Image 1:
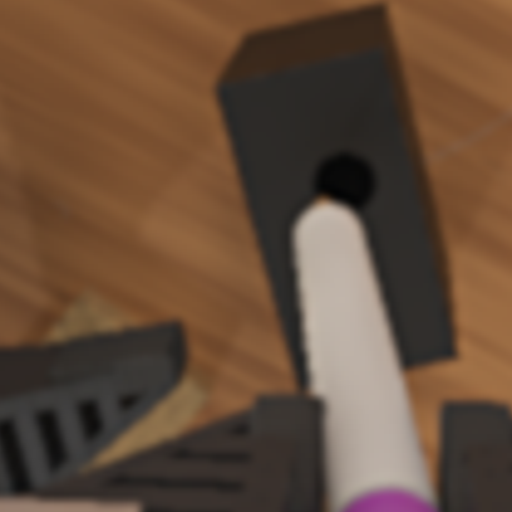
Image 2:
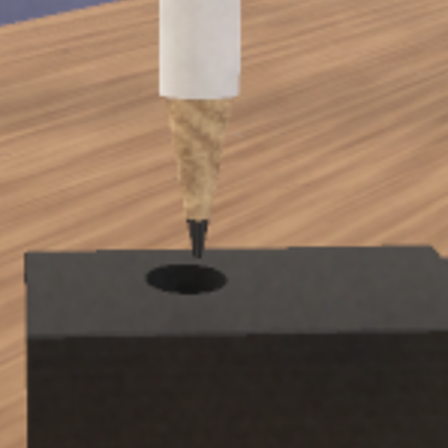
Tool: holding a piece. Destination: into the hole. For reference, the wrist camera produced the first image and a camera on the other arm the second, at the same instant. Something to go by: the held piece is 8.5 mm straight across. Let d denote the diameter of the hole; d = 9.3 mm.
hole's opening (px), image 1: (344, 182)
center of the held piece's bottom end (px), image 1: (321, 200)
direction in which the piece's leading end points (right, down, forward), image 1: [-0.07, -0.24, 0.97]
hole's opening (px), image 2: (186, 278)
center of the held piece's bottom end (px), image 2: (197, 258)
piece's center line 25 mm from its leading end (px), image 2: (199, 28)
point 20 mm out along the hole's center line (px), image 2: (190, 106)
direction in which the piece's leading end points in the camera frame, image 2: [0.01, 0.98, 0.19]
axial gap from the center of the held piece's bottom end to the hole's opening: 4 mm
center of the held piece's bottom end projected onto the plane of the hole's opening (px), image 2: (196, 290)
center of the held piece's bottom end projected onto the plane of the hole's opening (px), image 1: (322, 192)

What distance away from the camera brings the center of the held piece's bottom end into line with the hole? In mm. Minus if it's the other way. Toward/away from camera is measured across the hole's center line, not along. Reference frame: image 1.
-2

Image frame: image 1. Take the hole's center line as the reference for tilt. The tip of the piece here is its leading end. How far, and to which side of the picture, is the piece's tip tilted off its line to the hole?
6° to the left

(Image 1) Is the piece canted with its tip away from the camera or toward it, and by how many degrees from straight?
Tip away from the camera, 3°

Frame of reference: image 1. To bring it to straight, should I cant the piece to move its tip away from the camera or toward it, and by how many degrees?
Tip toward the camera, 3°

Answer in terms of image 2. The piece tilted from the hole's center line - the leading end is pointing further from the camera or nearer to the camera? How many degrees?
nearer, 6 degrees

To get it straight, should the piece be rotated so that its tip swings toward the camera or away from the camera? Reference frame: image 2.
Away from the camera
